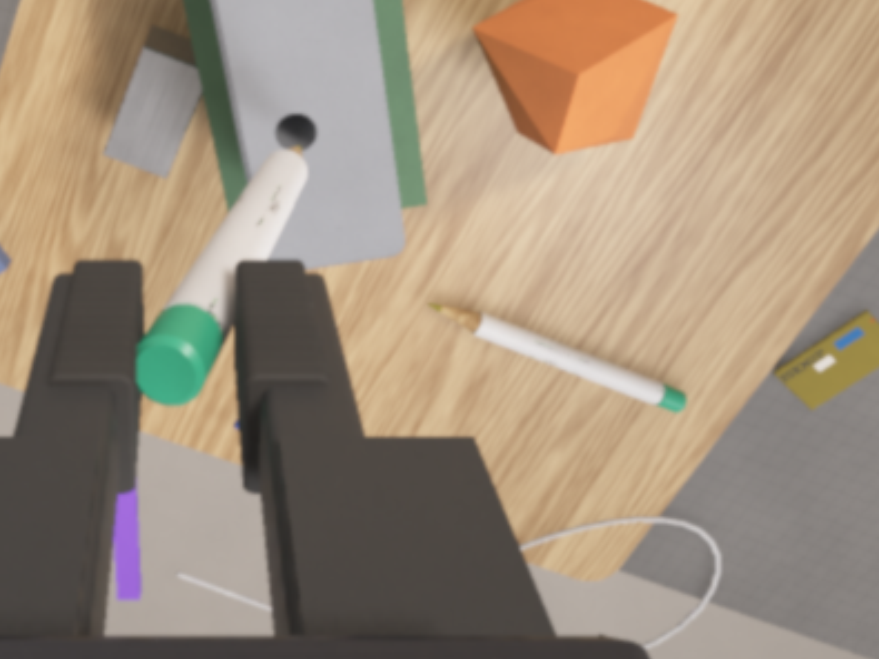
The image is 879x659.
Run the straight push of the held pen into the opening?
No. Tilt the held pen's tail end 9.6 degrees to the right and 9.6 degrees away from the viewer, pivoting on its leading end. Shift the held pen 0.8 mm toward the viewer. Then push it straight in.
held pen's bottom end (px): (299, 147)
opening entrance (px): (296, 132)
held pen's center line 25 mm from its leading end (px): (283, 173)
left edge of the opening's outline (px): (275, 135)
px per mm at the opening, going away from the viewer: 3.5
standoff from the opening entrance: 8.4 mm
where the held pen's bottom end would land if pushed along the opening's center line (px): (297, 135)
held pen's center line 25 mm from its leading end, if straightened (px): (303, 188)
